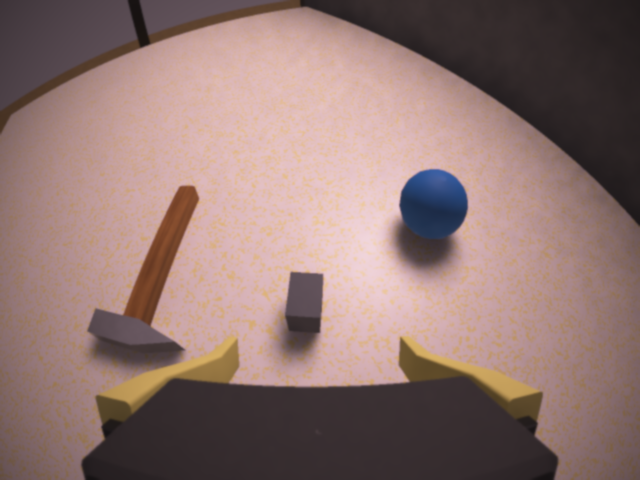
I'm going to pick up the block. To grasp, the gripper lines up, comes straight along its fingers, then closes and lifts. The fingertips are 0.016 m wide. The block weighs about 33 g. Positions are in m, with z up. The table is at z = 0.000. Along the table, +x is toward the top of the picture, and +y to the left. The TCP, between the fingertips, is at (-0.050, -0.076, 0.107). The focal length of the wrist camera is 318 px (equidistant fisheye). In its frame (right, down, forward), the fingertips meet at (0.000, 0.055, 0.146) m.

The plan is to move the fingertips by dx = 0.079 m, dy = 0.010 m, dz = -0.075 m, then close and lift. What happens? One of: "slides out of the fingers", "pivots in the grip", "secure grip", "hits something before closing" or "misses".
secure grip

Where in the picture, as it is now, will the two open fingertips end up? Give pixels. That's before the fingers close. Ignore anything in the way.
(257, 283) and (355, 283)

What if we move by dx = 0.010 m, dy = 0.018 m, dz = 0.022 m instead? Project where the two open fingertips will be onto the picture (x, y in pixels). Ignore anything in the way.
(192, 314) and (367, 316)

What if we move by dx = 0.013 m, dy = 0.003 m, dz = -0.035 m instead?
(248, 346) and (379, 346)

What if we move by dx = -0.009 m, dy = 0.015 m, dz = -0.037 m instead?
(227, 381) and (361, 383)

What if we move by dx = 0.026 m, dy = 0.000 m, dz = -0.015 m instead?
(249, 315) and (388, 314)

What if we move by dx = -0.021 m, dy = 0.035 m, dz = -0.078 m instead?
(215, 405) and (325, 410)

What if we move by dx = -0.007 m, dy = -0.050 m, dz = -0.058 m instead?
(335, 387) and (451, 378)

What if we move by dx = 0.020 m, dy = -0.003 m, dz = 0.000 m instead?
(248, 316) and (401, 314)
